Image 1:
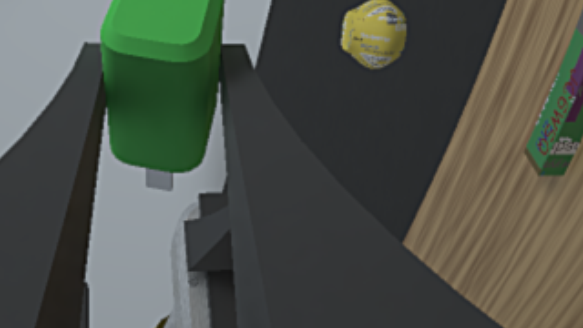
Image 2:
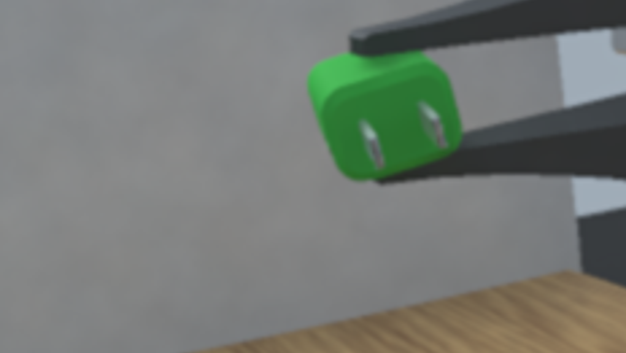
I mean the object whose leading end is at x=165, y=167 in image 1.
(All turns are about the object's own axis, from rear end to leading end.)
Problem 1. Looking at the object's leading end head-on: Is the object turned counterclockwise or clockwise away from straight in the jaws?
counterclockwise
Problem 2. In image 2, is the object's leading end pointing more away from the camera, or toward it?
toward
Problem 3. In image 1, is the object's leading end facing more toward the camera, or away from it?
away
